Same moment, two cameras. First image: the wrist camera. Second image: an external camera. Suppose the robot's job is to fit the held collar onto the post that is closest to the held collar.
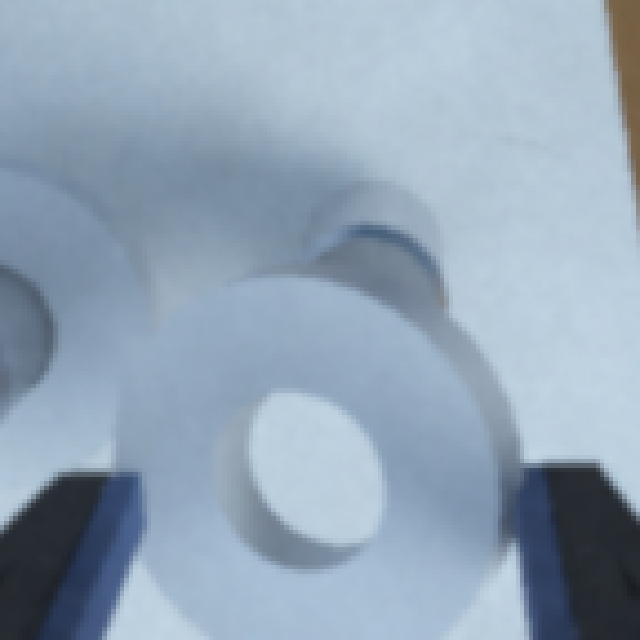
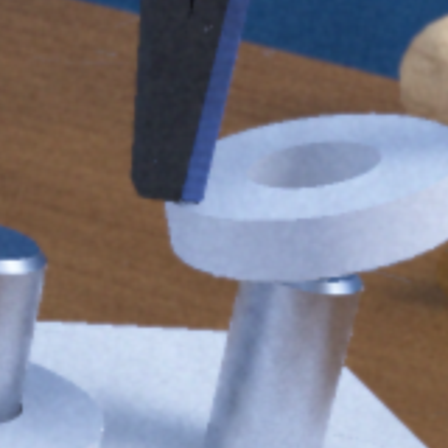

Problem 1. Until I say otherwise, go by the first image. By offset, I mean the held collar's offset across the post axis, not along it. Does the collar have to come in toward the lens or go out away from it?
in

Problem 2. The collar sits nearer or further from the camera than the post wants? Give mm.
Further, 10.7 mm.

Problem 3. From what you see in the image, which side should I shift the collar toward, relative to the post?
The right

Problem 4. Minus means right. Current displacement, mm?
1.1 mm
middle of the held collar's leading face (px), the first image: [330, 459]
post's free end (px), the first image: [365, 306]
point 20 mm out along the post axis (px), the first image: [357, 372]
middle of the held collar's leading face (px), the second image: [321, 224]
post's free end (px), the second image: [305, 262]
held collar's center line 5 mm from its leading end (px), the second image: [316, 178]
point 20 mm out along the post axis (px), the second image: [347, 85]
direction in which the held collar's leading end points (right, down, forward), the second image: [0.13, 0.87, 0.47]
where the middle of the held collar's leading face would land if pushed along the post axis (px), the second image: [305, 294]
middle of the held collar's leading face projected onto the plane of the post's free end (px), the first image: [335, 429]
